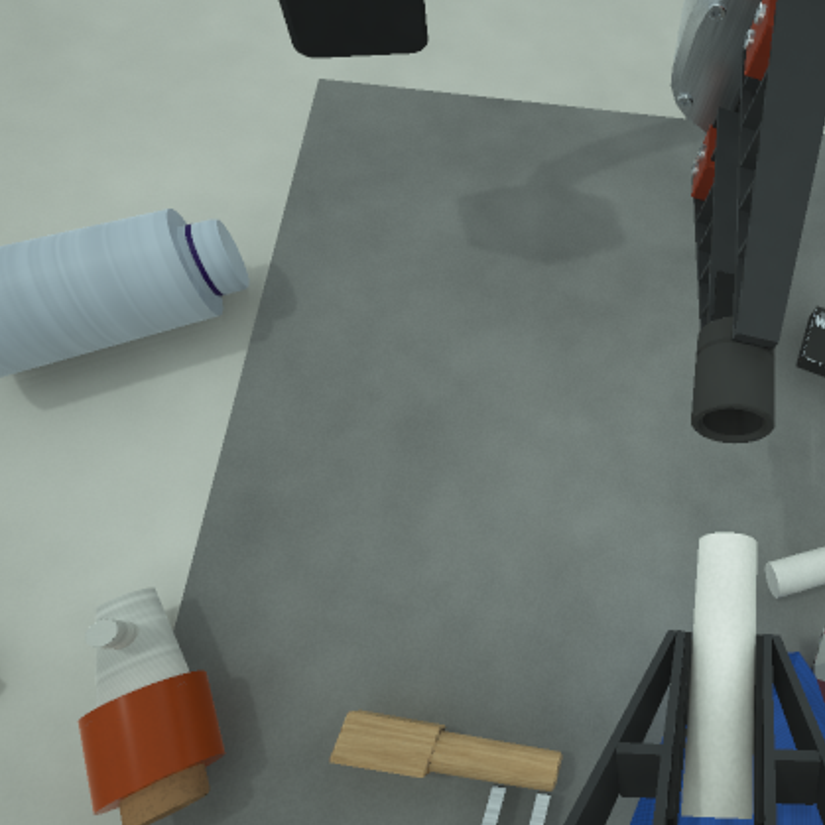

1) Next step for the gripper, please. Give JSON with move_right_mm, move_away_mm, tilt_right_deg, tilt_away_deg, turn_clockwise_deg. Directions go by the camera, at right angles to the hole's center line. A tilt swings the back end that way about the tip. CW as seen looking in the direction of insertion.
{"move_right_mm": 0.0, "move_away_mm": 0.0, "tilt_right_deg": 0, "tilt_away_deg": 0, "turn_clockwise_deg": 0}
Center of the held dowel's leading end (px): [727, 542]
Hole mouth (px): [732, 425]
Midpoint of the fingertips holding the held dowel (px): [723, 650]
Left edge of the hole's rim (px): [702, 424]
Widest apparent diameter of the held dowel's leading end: 58 px
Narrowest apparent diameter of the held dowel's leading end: 19 px
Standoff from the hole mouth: 25.7 mm
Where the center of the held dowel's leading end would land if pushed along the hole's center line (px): [732, 425]
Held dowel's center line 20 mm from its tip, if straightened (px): [723, 652]
